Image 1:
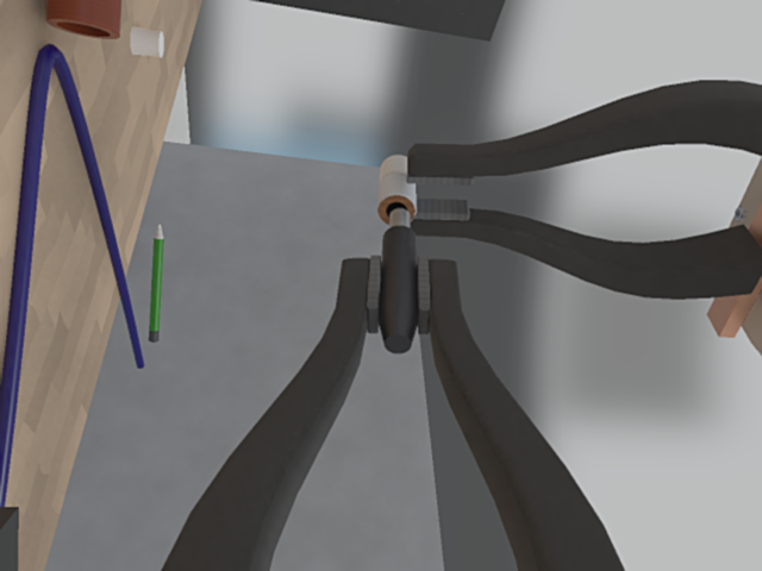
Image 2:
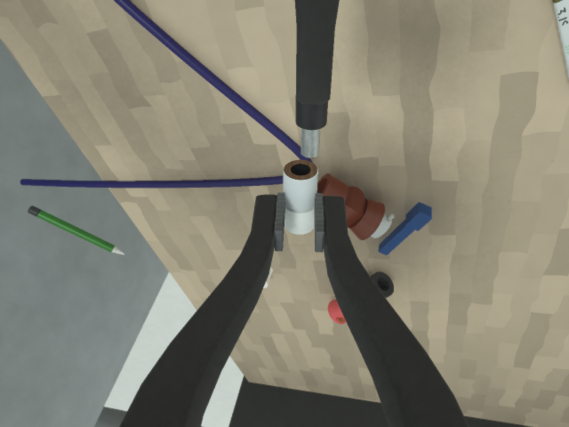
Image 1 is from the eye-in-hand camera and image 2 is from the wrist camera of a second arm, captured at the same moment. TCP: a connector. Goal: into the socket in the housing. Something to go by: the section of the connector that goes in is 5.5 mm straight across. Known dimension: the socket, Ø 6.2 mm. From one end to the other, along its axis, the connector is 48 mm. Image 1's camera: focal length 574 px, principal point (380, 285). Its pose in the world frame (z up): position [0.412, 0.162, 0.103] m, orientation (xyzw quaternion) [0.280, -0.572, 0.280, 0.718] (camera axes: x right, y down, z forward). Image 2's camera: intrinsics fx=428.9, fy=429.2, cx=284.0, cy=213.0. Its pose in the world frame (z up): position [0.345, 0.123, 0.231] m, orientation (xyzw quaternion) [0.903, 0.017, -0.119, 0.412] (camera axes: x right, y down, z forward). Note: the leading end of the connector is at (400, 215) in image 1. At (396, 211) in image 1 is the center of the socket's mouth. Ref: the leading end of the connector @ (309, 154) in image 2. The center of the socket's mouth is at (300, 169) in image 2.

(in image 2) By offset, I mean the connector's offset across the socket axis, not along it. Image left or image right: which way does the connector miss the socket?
Image right

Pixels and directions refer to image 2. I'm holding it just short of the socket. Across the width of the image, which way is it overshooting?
To the right.

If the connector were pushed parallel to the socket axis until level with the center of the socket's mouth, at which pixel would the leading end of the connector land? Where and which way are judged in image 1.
(400, 203)

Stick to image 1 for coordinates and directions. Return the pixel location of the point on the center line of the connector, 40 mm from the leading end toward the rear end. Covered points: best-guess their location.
(398, 318)

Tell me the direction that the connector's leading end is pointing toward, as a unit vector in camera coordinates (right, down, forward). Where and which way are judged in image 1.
[0.04, -0.65, 0.76]

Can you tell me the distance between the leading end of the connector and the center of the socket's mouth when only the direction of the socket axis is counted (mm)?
6.2 mm

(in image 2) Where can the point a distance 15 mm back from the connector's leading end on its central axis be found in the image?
(311, 108)

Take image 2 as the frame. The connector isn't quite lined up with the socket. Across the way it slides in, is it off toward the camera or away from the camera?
toward

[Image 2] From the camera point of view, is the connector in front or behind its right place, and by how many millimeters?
In front, 0.9 mm

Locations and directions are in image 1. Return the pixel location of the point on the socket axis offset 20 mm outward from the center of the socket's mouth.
(395, 254)

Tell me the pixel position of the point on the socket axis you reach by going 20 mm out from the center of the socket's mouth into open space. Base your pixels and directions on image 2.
(301, 111)

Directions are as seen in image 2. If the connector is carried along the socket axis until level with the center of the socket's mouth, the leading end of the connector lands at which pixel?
(309, 171)
